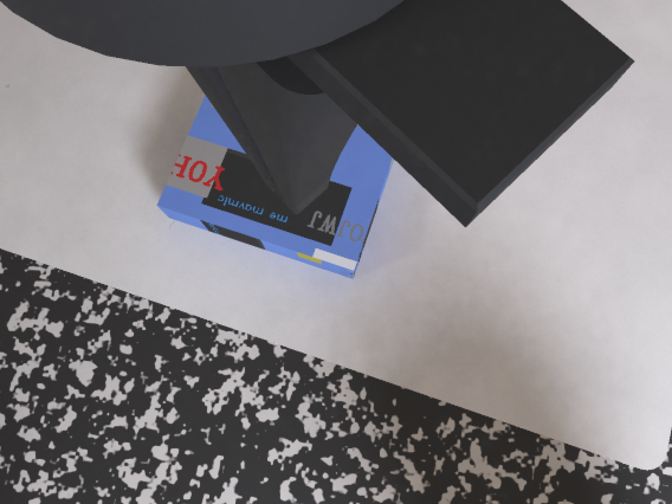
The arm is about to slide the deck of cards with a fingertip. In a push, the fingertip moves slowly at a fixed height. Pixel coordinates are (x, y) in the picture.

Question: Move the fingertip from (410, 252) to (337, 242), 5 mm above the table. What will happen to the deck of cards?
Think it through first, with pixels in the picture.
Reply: In the picture, it goes mostly left.
The center of mass is at (282, 178). Projected to the push's height, it's at (283, 182).
The push's line passes below the center of mass.
Pushing left, below the center of mass, turns it clockwise.
Answer: It slides, and turns clockwise by about 15° (seen from above).
